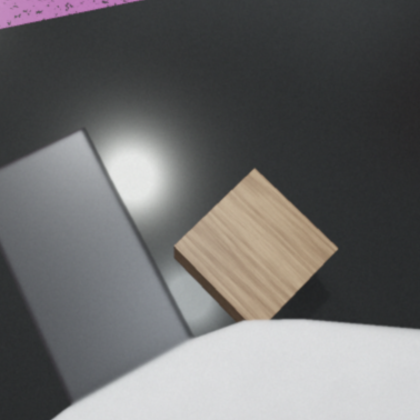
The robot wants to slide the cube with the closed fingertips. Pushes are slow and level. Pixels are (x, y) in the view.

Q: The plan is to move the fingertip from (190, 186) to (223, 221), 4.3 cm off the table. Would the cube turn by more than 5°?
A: No.
